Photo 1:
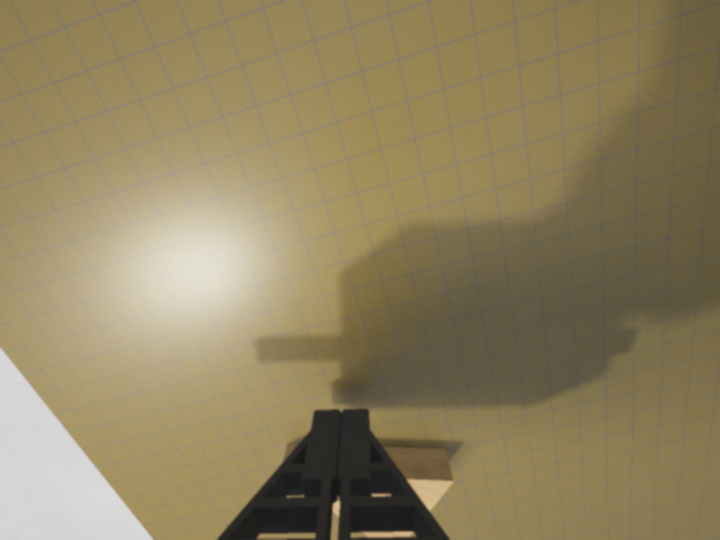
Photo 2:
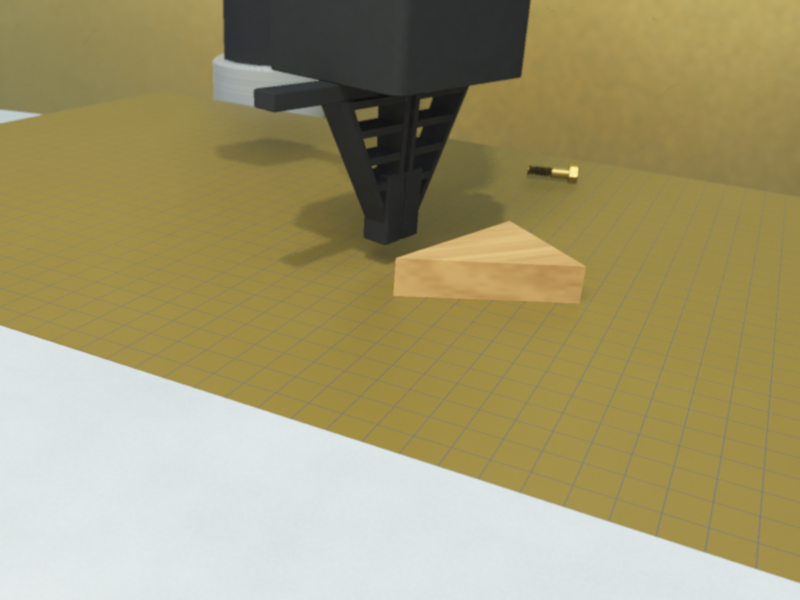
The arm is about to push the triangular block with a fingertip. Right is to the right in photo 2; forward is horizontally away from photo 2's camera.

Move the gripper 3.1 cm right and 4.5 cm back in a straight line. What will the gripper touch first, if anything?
The triangular block
